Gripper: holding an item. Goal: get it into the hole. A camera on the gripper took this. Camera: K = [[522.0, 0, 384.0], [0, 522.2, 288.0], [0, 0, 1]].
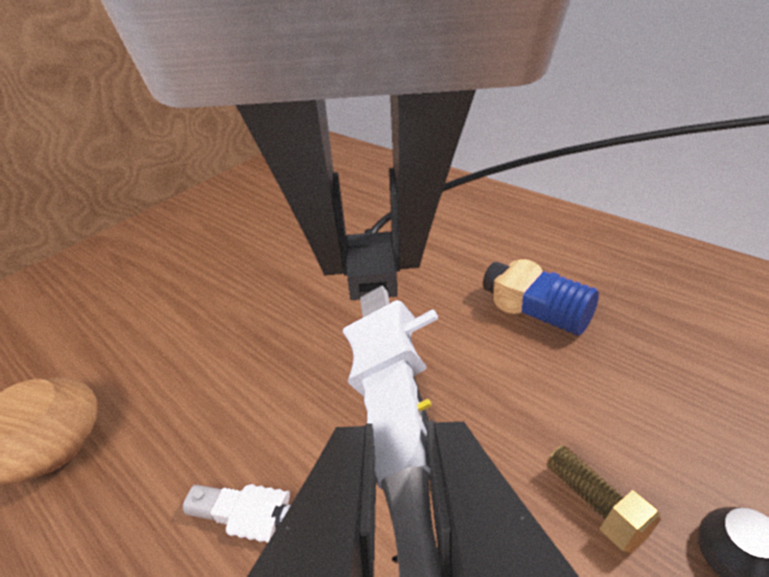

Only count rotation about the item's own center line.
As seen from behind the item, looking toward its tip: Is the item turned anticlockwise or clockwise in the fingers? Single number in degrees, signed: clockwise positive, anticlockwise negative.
-28.3
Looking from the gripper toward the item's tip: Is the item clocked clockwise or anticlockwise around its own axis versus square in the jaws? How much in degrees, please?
28.3 degrees anticlockwise
